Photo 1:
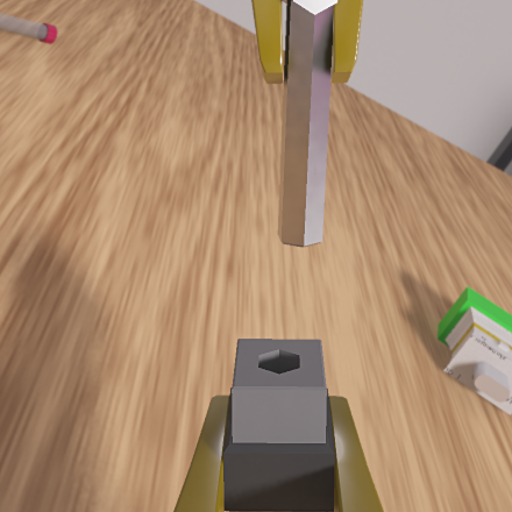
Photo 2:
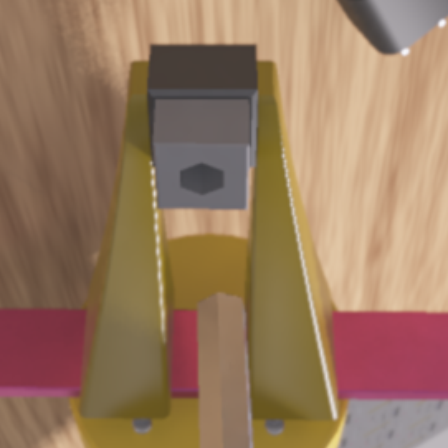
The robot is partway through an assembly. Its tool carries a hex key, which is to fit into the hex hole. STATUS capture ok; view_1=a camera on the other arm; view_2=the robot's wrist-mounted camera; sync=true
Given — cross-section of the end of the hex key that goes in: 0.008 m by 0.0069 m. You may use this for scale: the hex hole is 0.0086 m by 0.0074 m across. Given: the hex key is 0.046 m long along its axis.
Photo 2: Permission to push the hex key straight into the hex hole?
Not yet. Turn the hex key 9° clockwise, as seen from its back end. Move the hex key 3.4 mm to the left and 2.2 mm toward the viewer. Then guide it straight in.
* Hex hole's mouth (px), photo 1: [279, 361]
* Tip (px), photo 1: [299, 240]
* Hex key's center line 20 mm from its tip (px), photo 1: [304, 124]
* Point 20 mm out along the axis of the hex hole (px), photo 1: [279, 256]
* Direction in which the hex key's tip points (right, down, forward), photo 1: [-0.03, 0.98, 0.21]
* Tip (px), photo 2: [221, 305]
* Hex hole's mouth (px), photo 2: [201, 179]
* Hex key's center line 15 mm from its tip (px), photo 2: [224, 390]
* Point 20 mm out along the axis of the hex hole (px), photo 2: [199, 276]
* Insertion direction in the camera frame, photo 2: [0.02, -0.72, 0.70]
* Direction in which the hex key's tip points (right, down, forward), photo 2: [-0.02, -0.70, 0.72]
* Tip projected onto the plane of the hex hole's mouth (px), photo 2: [221, 187]
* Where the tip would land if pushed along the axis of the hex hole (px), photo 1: [298, 367]
